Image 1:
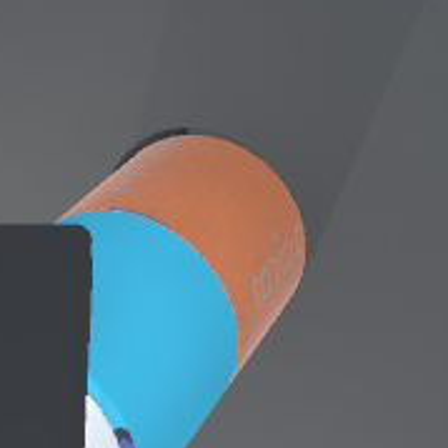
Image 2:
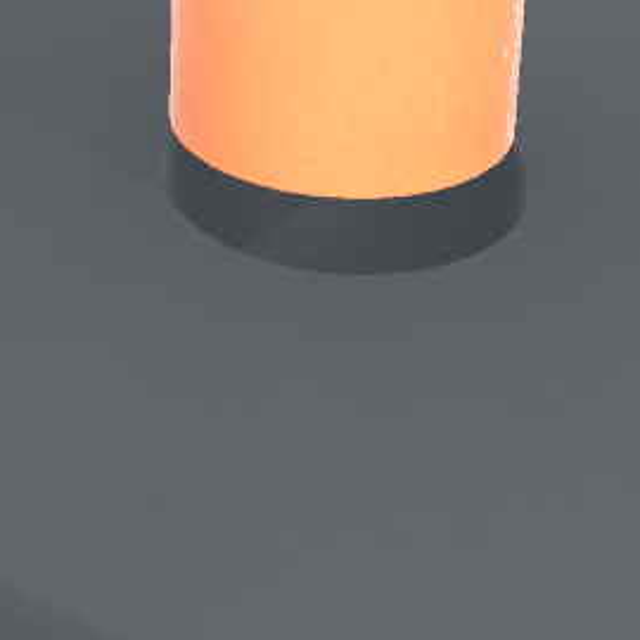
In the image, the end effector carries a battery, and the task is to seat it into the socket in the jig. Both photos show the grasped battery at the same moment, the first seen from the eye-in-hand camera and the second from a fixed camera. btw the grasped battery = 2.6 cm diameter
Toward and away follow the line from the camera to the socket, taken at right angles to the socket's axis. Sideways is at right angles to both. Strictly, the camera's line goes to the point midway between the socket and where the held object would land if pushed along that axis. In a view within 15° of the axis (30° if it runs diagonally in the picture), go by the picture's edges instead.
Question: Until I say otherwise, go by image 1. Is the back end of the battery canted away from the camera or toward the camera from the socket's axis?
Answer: toward

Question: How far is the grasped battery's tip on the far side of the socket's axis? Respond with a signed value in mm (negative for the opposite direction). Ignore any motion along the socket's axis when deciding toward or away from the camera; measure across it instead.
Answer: -2.3

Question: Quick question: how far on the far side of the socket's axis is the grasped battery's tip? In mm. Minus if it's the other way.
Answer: -2.3

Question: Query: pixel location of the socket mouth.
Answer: (201,234)

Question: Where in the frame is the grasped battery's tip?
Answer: (204,237)

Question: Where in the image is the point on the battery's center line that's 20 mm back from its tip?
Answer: (139,307)

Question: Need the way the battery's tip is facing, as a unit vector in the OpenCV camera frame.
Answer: [0.41, -0.50, 0.76]

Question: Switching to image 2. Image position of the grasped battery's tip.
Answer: (342,125)

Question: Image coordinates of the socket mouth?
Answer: (347,175)

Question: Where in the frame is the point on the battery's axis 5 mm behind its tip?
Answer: (345,64)

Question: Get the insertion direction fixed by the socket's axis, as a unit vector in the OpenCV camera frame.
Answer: [-0.08, 0.80, 0.59]

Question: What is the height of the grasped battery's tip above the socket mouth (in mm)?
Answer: 3.0 mm

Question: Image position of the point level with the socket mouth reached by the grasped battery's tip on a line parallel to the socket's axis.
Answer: (340,160)

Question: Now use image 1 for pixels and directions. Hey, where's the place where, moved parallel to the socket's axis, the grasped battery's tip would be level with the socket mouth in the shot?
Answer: (214,226)
